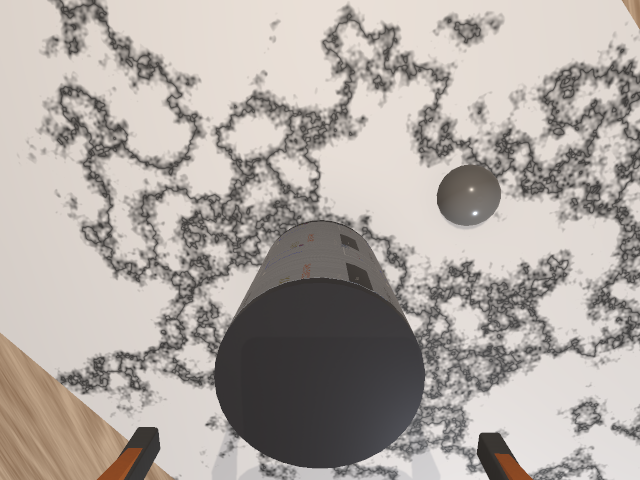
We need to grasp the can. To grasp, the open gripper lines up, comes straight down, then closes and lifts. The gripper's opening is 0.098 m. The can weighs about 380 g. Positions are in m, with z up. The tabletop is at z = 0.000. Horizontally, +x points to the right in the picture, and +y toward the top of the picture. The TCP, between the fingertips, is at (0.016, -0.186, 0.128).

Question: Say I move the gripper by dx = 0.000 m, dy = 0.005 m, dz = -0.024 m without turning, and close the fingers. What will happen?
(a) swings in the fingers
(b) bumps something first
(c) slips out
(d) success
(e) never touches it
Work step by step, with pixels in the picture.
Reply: Open fingertips: (186, 377) and (451, 381)
Their height above the table: 0.104 m
Way in: clear.
The fingers overlap it by 0.006 m from their tips.
Width at the pads: 0.073 m
Once gripped, the pads press on it head-on.
Weight: about 380 g
Center of mass: (320, 314), 0.004 m horizontally from the middle of where it's gripped
The pads can hold that.
Answer: d

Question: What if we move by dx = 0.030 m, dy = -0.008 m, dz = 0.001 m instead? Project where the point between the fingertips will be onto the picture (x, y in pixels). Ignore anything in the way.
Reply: (415, 464)

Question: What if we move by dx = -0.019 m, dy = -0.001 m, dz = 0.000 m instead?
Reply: (258, 443)

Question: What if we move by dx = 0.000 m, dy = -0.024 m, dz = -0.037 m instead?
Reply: (319, 421)

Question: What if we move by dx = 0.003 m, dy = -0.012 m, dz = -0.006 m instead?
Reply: (328, 455)
